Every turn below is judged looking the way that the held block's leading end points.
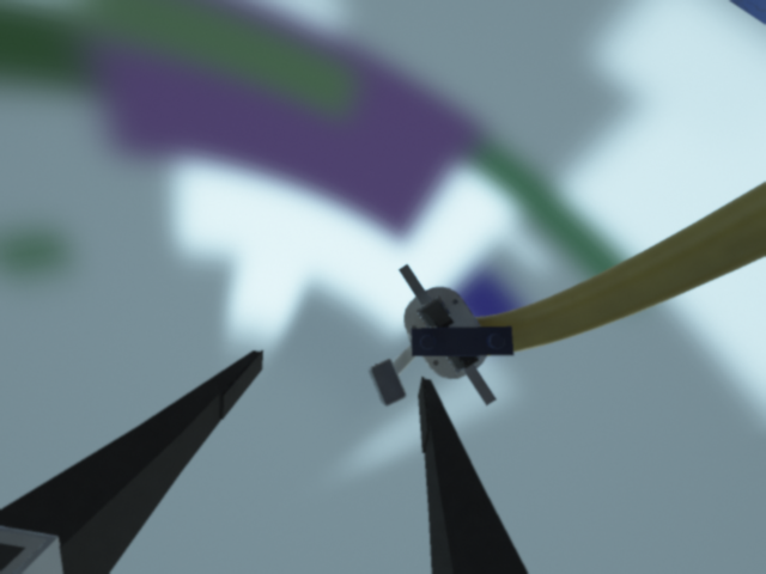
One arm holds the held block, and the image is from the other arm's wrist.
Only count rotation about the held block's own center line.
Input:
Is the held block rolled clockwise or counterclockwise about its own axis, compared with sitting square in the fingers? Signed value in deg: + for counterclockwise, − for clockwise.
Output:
+31
